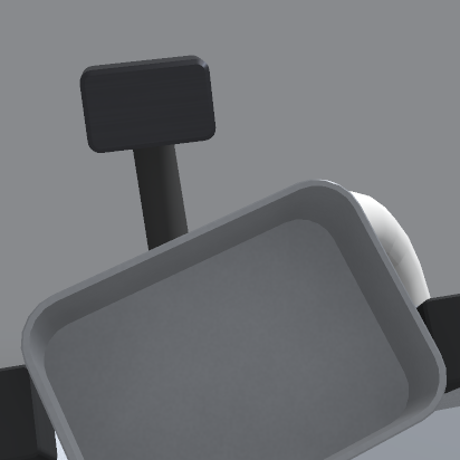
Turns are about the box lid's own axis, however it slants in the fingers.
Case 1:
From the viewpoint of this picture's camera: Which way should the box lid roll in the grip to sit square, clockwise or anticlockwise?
clockwise
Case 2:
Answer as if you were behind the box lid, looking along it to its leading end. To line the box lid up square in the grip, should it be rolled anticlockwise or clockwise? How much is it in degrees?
anticlockwise, 17 degrees
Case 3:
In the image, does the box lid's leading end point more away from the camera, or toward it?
toward
